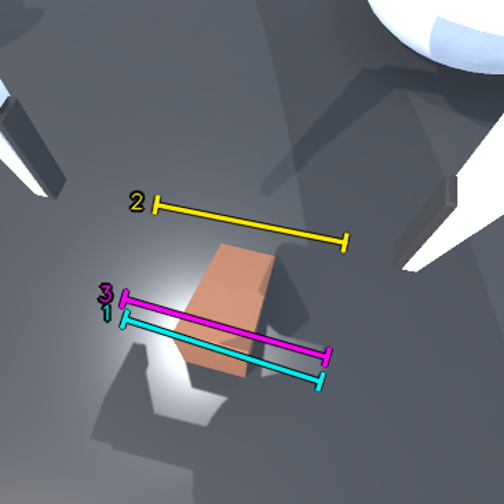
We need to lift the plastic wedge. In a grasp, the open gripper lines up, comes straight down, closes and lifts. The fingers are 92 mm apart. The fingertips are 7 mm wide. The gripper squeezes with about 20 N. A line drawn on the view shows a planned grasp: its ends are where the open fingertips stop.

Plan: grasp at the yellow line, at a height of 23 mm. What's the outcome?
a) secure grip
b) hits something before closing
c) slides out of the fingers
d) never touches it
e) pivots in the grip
d
